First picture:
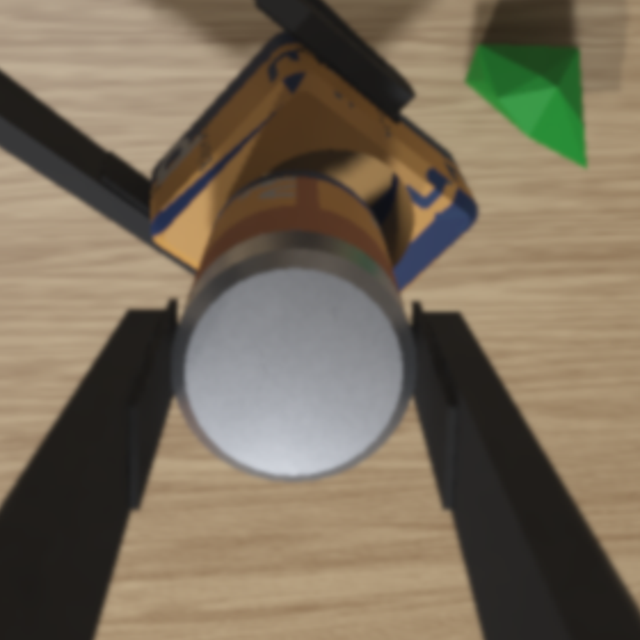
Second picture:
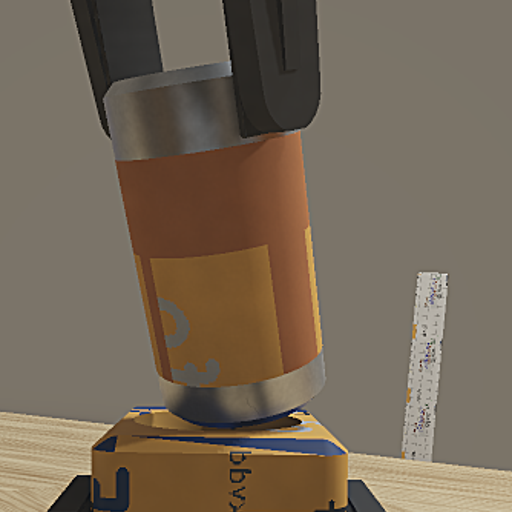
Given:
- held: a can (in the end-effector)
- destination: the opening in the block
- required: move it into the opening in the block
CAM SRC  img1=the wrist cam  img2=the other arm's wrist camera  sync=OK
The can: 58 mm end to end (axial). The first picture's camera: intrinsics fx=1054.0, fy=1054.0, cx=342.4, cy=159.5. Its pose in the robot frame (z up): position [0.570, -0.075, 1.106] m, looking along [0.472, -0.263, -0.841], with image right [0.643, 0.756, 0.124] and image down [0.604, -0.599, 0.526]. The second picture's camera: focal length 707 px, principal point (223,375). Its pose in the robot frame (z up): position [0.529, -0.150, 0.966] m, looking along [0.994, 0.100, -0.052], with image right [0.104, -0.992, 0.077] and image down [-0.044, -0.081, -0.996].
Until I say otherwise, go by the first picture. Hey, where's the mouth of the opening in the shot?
(326,228)

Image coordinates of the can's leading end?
(296,253)

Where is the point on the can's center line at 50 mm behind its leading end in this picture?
(294,352)

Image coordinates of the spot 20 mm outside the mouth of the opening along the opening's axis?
(343,293)

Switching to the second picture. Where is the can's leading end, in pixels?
(244,395)

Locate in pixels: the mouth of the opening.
(217,419)

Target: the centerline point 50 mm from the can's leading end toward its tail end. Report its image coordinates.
(203,120)

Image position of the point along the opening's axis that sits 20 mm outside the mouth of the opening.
(219,316)

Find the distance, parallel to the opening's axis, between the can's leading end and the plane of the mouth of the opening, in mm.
5 mm

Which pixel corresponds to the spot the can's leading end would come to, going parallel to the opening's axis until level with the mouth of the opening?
(244,422)

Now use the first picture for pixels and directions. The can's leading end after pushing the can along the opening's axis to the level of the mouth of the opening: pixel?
(292,238)

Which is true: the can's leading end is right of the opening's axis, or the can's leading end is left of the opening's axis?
left

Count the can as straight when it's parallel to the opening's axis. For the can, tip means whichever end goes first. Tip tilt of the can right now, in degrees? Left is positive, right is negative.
-3°

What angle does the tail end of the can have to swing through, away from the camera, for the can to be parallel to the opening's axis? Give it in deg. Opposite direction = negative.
20

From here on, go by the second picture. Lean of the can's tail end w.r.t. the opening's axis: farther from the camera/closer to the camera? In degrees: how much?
closer, 18°

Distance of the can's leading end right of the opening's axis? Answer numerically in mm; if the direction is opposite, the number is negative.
5
